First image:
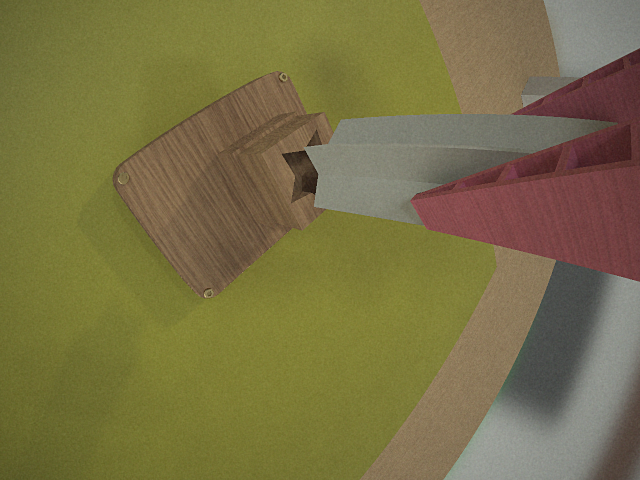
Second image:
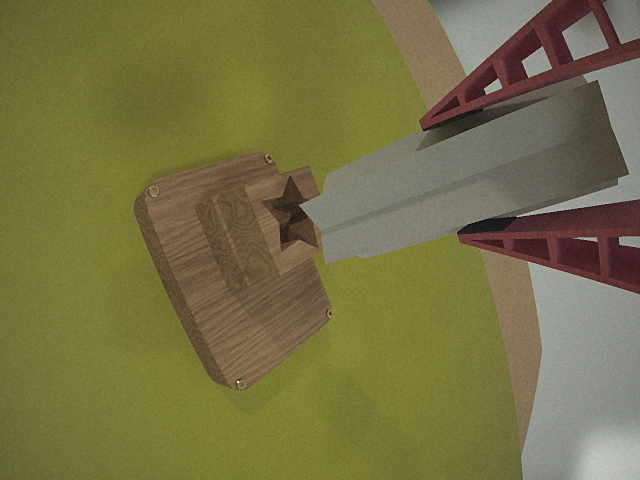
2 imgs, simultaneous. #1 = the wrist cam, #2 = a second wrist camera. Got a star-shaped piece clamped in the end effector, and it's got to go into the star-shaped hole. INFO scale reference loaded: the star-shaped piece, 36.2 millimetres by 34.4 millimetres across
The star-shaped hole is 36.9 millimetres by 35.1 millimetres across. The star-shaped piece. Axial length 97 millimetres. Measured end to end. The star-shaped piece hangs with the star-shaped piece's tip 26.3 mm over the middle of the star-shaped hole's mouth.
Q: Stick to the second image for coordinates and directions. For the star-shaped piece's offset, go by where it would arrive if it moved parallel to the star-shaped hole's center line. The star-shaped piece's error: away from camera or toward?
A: Toward the camera.
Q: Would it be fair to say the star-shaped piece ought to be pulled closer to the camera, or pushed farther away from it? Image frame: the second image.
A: pushed
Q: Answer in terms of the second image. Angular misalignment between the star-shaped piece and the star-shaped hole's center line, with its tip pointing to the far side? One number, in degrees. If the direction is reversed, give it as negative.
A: -1
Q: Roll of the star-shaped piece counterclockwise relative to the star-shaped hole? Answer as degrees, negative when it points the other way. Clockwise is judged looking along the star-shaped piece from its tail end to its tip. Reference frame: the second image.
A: 0
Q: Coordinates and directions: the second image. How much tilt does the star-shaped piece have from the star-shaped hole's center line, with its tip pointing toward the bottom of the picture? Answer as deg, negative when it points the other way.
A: 4
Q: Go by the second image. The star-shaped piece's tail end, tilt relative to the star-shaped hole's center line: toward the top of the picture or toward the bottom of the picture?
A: up
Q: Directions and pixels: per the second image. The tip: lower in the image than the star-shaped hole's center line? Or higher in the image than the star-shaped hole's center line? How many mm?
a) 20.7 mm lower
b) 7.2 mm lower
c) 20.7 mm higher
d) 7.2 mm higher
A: b
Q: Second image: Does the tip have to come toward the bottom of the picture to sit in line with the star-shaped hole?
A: no
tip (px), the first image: [337, 167]
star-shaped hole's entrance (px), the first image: [313, 170]
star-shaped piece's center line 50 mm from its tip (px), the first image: [458, 175]
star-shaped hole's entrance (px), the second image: [295, 215]
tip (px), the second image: [336, 221]
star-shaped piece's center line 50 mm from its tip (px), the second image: [458, 176]
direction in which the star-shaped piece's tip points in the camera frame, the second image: [-0.70, 0.24, 0.67]
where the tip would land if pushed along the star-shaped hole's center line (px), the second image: [291, 234]
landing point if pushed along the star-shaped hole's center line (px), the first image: [297, 165]
